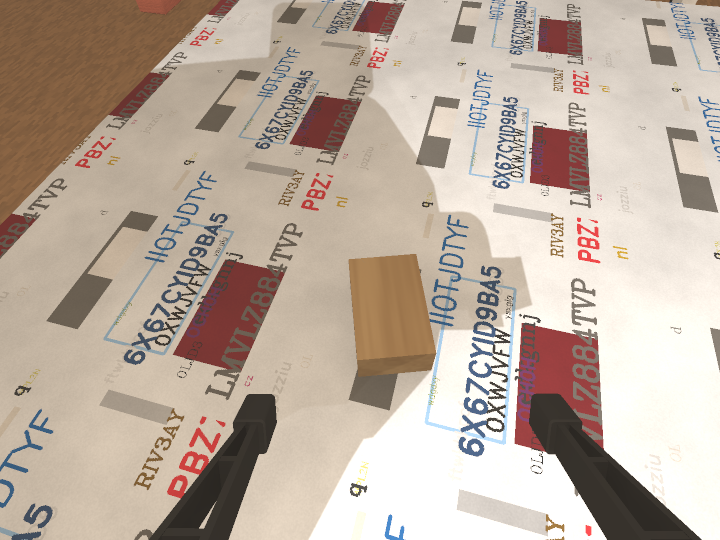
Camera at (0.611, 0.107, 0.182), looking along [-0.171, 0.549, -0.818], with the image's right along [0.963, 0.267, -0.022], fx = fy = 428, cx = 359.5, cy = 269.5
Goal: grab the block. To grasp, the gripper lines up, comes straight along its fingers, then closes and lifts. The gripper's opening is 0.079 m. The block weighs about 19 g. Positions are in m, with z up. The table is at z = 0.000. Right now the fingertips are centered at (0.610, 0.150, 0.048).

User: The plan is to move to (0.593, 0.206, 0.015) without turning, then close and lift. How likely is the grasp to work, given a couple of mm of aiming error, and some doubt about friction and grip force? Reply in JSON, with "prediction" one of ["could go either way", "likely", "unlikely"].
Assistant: {"prediction": "likely"}
